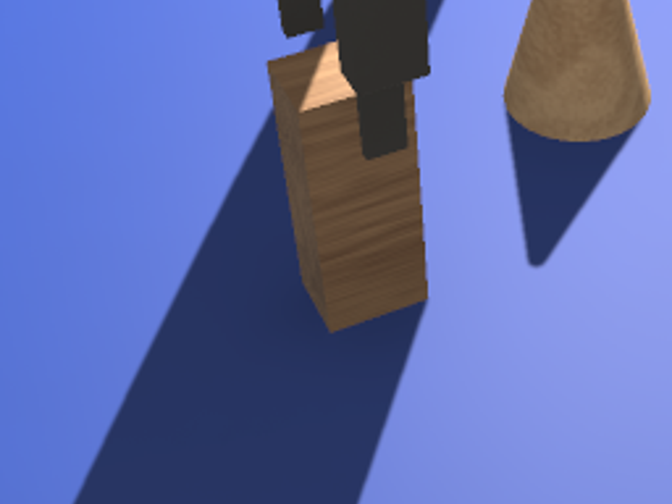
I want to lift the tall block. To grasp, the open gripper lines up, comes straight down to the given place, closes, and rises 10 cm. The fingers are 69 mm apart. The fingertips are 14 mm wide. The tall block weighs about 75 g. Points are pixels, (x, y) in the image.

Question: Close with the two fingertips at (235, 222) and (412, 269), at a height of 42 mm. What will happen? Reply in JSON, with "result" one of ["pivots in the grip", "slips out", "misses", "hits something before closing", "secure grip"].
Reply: {"result": "slips out"}
